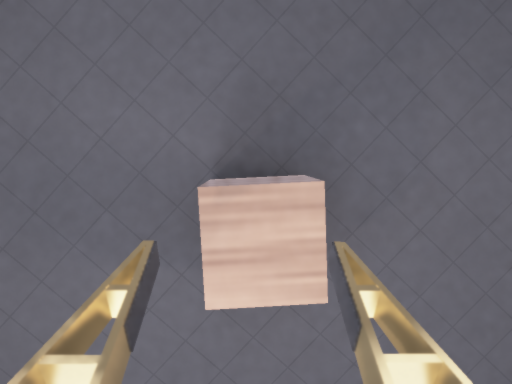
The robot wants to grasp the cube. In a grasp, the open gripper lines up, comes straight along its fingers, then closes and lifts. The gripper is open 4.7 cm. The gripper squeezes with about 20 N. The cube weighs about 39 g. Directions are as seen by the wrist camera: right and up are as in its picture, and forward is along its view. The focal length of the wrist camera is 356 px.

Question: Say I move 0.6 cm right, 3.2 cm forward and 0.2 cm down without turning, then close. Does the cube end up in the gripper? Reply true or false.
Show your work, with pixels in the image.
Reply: Open fingertips: (198, 243) and (326, 244)
Their height above the table: 2.4 cm
Way in: clear.
The fingers overlap it by 1.9 cm from their tips.
Width at the pads: 4.0 cm
Once gripped, the pads press on it head-on.
Weight: about 39 g
Center of mass: (261, 233)
The pads can hold that.
Answer: true

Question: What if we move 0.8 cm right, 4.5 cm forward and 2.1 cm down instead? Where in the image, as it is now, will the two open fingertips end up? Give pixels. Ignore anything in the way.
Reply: (210, 286) and (327, 286)

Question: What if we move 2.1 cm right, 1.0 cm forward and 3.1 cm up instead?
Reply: (235, 145) and (389, 147)

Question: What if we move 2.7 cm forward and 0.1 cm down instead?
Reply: (179, 243) and (313, 244)

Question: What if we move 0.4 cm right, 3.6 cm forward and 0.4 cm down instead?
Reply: (196, 245) and (321, 246)

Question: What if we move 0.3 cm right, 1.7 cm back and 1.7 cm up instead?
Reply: (153, 191) and (360, 193)

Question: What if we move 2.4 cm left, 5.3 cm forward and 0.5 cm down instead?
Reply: (135, 244) and (247, 244)

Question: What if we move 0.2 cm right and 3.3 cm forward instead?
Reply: (188, 237) and (317, 238)
